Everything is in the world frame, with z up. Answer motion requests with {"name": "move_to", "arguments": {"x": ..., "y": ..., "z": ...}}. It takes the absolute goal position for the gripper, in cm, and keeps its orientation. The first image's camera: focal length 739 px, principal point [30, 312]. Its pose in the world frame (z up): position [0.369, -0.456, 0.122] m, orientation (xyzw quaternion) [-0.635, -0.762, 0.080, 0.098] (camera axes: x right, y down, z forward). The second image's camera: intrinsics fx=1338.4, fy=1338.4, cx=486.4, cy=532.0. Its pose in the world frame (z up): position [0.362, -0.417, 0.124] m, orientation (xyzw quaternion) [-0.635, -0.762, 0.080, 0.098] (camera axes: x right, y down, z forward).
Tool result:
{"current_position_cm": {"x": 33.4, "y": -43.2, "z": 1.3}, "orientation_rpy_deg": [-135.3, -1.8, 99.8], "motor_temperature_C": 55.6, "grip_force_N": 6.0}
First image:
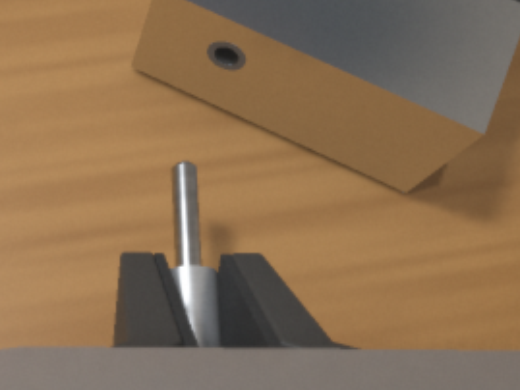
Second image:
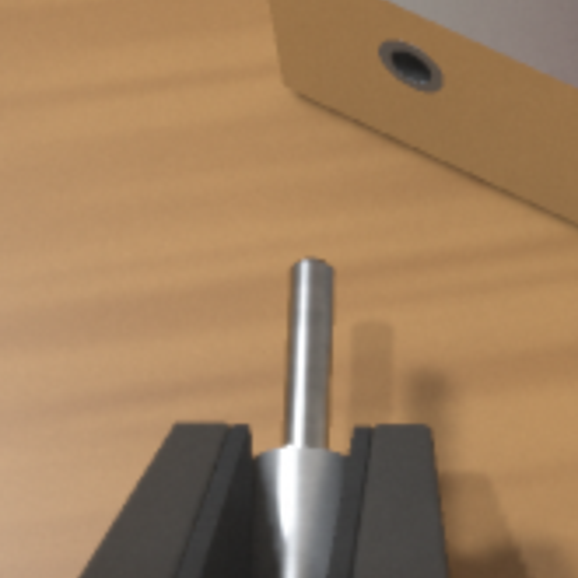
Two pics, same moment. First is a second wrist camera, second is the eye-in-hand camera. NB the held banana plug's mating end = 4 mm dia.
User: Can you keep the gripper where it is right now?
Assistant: {"name": "move_to", "arguments": {"x": 33.4, "y": -43.2, "z": 1.3}}

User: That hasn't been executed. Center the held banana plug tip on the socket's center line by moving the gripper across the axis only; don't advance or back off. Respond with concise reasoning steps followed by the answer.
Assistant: Now at {"x": 33.4, "y": -43.2, "z": 1.3}
Move by {"x": 0.0, "y": -0.1, "z": 0.0}
x: 33.4 + 0.0 = 33.4
y: -43.2 - 0.1 = -43.3
z: 1.3 + 0.0 = 1.3
=> {"name": "move_to", "arguments": {"x": 33.4, "y": -43.3, "z": 1.3}}
